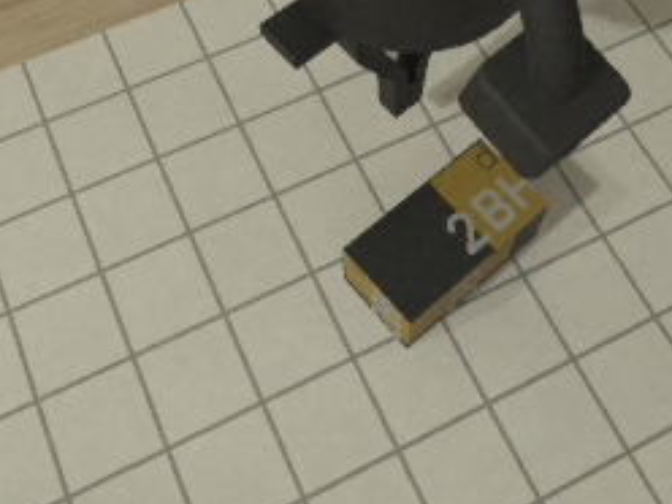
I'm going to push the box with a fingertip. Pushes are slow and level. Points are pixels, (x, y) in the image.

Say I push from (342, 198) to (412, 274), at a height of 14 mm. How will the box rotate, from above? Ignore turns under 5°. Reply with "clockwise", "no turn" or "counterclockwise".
counterclockwise
